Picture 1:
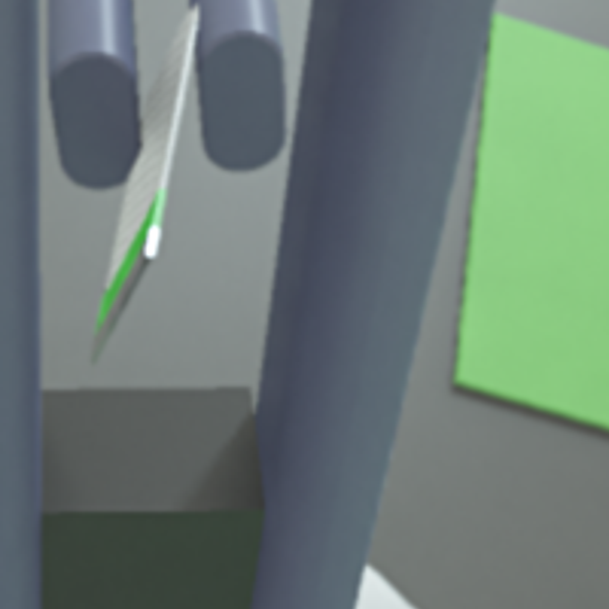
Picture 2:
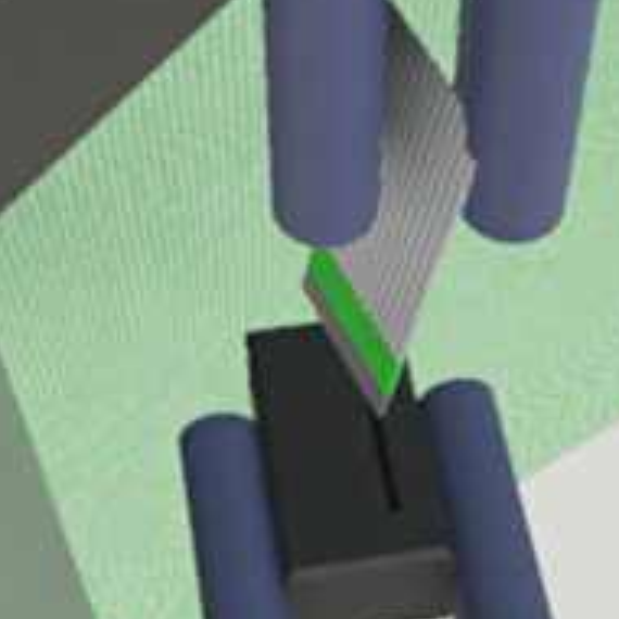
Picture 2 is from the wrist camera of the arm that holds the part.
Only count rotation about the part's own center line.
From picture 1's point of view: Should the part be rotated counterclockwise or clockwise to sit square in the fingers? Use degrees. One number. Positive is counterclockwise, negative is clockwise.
27
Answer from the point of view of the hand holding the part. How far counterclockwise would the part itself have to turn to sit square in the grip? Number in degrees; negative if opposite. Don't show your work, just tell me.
-27
